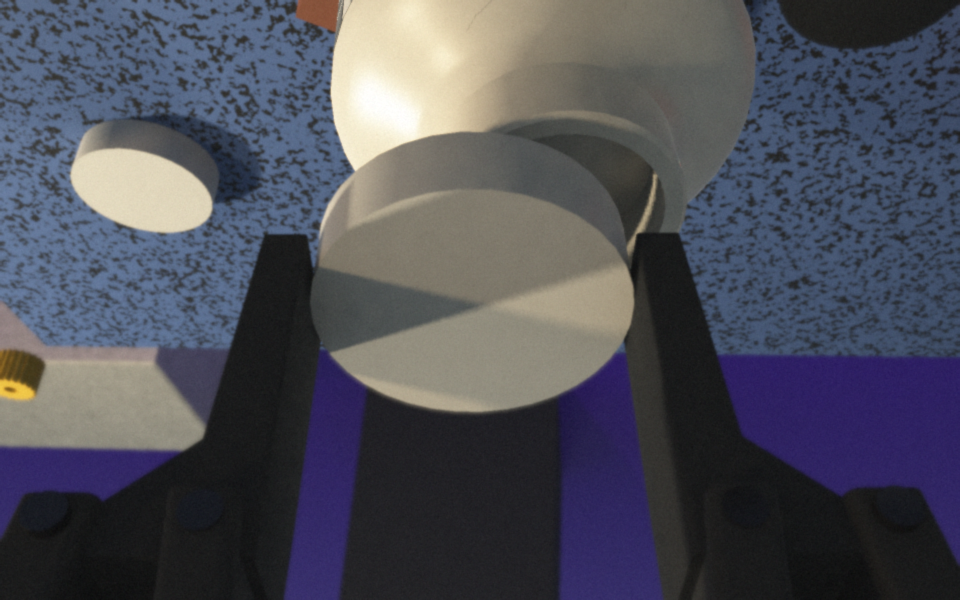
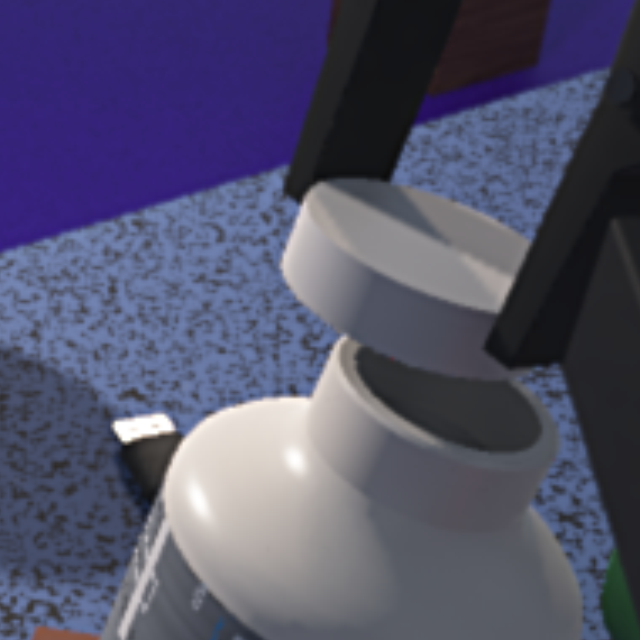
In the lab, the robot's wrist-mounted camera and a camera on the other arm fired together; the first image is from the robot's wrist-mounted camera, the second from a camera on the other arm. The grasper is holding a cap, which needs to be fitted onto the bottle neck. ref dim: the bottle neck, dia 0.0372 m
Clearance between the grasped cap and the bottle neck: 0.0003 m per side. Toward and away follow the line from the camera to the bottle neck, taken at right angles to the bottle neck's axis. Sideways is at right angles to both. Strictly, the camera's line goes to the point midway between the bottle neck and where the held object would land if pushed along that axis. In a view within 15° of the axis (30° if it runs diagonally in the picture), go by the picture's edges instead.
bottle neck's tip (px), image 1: [561, 218]
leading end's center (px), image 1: [472, 253]
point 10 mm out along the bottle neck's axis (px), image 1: [568, 266]
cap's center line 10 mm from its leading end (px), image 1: [472, 305]
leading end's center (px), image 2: [410, 306]
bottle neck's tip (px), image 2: [447, 392]
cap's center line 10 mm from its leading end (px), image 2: [434, 251]
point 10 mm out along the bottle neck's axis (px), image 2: [474, 338]
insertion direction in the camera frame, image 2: [-0.29, 0.83, 0.48]
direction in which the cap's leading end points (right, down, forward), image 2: [-0.27, 0.85, 0.46]
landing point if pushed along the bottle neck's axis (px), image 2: [393, 343]
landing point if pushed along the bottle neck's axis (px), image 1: [470, 221]
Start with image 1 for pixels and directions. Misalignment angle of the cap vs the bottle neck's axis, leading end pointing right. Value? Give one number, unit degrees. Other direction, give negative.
2
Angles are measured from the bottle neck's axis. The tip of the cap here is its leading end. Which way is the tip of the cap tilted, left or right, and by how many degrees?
Right, 2 degrees
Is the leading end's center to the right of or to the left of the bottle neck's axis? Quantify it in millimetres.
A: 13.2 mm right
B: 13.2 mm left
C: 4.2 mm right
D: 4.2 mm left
B
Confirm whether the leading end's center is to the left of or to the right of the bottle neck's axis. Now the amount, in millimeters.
left, 13.2 mm
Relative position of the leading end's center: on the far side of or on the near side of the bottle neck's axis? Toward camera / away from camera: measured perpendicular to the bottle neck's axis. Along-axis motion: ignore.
near side
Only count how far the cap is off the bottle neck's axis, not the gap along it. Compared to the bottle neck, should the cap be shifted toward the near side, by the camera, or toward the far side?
Toward the far side, 1.5 mm.
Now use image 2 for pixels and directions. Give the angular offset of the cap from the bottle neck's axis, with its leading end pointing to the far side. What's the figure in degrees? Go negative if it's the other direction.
-1
